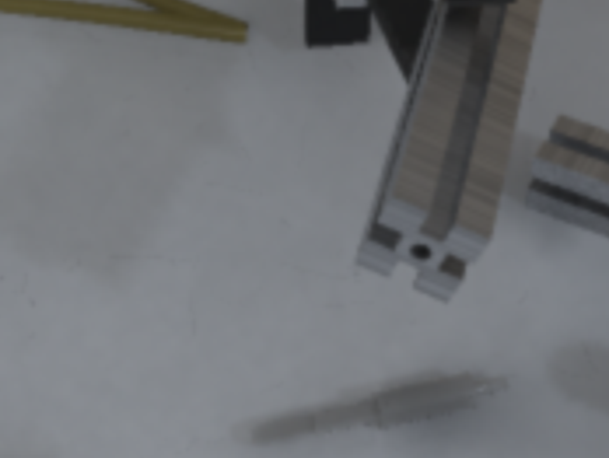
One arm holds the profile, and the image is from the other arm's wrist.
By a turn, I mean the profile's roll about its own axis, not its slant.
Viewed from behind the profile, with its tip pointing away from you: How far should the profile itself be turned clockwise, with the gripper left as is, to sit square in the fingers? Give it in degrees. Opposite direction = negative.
+19
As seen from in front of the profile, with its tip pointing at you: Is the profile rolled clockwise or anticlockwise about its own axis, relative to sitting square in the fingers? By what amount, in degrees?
19 degrees clockwise
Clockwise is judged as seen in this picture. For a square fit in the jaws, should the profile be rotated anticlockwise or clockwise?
anticlockwise
